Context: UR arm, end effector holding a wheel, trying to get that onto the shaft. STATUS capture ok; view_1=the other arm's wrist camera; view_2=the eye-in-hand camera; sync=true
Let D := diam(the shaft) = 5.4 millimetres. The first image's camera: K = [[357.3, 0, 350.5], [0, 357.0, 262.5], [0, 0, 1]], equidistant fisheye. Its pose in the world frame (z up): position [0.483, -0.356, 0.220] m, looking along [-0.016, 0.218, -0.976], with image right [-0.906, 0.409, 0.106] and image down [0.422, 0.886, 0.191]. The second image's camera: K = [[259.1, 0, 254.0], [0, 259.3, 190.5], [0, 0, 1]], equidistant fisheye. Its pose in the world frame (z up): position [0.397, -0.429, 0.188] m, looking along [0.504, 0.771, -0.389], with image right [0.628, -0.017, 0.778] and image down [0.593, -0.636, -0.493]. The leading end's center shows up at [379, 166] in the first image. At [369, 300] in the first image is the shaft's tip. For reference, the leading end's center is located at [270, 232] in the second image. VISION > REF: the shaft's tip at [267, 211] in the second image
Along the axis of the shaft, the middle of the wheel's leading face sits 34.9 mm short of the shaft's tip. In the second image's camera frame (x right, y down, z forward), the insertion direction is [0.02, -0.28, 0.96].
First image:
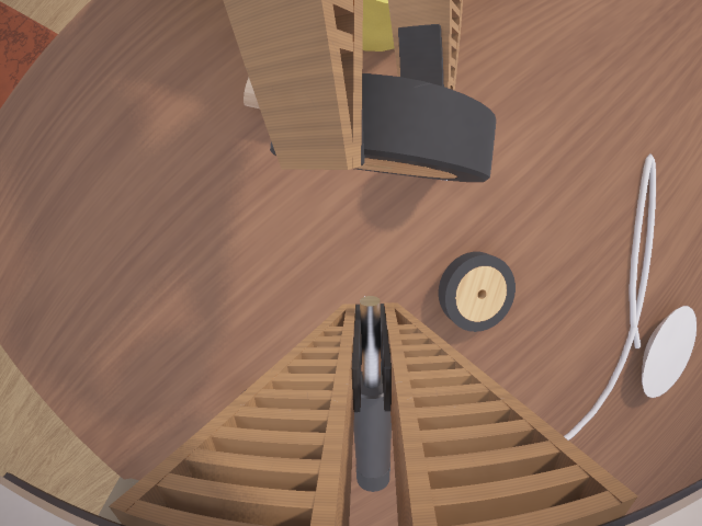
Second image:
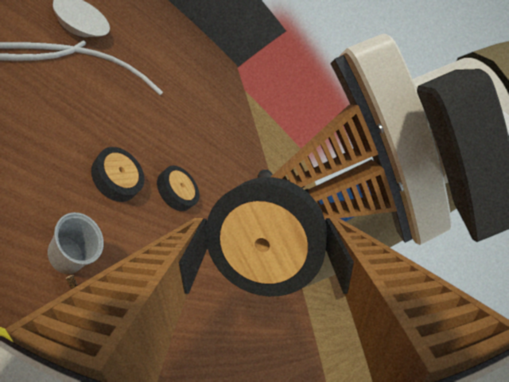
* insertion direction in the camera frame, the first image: [0.05, 0.91, 0.41]
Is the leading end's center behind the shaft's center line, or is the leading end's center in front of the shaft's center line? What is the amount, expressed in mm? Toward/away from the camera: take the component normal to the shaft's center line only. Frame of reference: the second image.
in front, 4 mm
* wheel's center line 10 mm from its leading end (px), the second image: [264, 241]
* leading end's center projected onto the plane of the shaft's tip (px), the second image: [268, 205]
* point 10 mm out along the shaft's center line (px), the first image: [368, 266]
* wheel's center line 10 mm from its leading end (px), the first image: [384, 123]
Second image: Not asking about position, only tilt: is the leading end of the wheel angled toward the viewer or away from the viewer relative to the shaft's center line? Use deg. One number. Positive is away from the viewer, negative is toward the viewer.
4
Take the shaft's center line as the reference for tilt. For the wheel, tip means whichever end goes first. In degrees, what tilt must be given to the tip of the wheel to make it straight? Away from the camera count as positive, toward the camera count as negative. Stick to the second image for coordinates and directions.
-4°
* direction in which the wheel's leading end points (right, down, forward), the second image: [0.29, -0.23, 0.93]
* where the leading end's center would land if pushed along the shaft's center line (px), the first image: [382, 304]
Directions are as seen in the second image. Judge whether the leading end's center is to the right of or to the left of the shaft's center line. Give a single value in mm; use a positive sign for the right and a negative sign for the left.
0
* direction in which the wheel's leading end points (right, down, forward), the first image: [-0.12, 0.97, 0.21]
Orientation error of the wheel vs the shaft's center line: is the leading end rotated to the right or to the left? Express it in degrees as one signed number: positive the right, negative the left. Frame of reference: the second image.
15
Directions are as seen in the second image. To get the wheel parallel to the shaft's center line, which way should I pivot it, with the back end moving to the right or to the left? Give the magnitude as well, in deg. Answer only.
right, 15°
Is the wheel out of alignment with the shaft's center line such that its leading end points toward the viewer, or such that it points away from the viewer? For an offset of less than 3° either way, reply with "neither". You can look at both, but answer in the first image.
toward
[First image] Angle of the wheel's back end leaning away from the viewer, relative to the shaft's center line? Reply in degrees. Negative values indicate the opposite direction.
13
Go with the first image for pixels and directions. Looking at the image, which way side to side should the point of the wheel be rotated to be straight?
Right
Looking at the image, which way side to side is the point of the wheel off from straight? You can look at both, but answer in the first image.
Left
